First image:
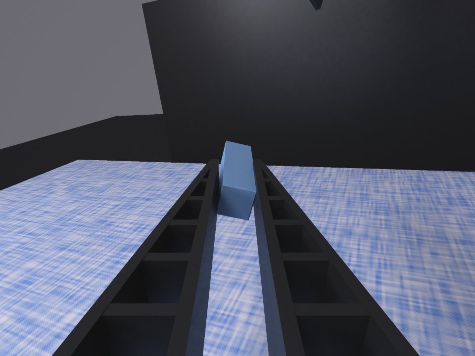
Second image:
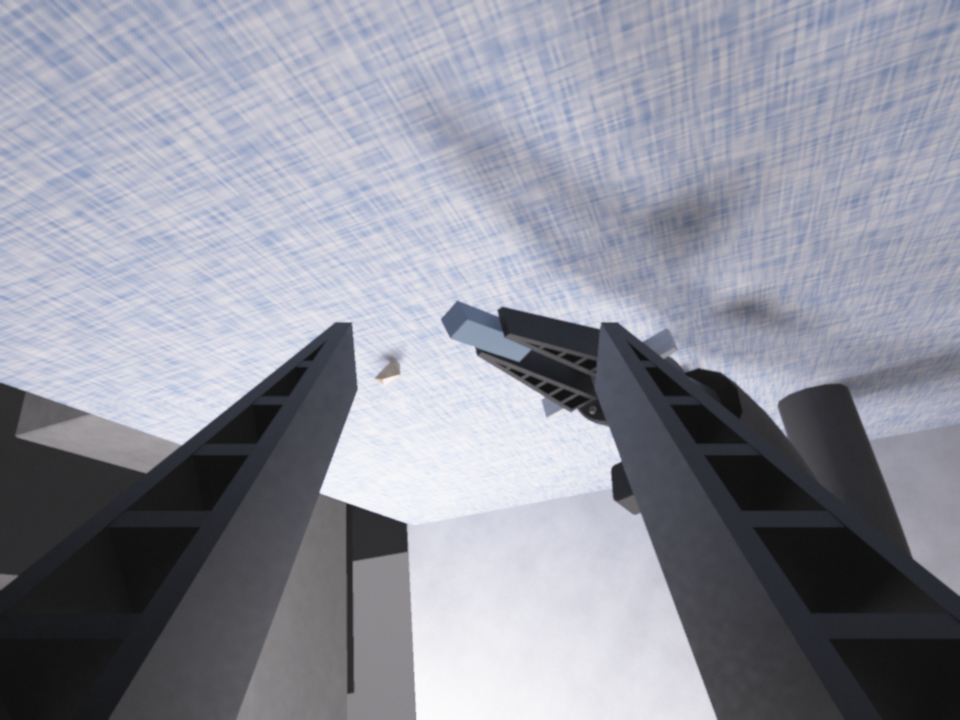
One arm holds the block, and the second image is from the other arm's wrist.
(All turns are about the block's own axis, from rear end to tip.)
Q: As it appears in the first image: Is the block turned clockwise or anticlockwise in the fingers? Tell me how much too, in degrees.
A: Clockwise, 13.3°

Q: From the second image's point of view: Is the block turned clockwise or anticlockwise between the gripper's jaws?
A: Anticlockwise

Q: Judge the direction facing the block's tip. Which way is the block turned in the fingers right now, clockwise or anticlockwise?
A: Anticlockwise

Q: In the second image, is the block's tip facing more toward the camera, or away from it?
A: Toward
